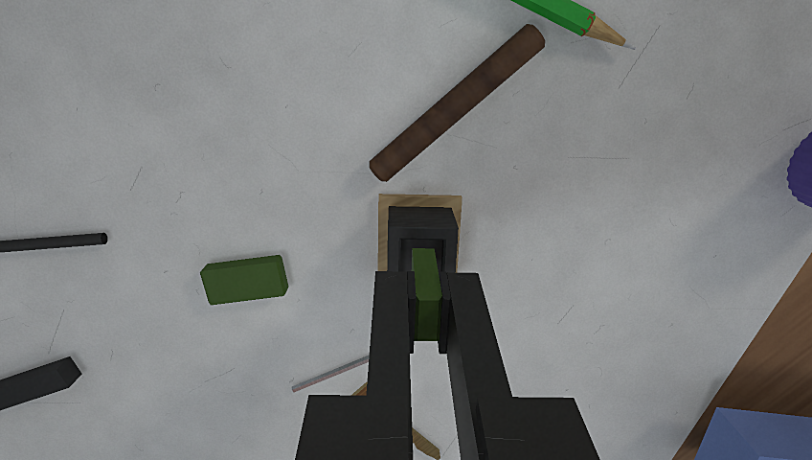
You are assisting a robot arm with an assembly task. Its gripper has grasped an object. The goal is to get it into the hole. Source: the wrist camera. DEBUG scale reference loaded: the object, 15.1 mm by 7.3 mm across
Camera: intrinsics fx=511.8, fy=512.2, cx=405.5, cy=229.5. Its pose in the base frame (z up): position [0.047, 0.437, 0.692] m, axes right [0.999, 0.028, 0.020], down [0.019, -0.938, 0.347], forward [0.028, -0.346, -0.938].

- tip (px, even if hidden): (422, 267)
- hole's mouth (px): (421, 270)
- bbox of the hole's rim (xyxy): [399, 240, 444, 299]
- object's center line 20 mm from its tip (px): (425, 298)
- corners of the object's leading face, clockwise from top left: (414, 249), (431, 249), (429, 284), (413, 284)
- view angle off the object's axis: 28°
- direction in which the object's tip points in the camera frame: [-0.02, -0.40, 0.92]
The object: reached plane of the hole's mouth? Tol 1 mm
no
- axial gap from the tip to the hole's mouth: 7.5 mm
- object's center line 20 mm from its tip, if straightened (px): (425, 295)
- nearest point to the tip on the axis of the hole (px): (422, 279)
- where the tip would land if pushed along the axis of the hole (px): (421, 258)
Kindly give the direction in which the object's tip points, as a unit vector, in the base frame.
[0.00, 0.06, -1.00]
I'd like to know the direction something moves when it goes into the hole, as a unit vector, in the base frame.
[0.00, 0.00, -1.00]
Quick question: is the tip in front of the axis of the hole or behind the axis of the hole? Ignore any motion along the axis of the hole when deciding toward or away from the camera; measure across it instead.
in front
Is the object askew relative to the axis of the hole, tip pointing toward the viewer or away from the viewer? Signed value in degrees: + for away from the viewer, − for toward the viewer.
-3
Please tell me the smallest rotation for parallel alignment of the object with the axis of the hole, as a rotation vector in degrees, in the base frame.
[-3, 0, 0]
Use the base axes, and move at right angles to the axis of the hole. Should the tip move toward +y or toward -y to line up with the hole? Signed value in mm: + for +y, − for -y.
-4.6
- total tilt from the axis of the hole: 3°
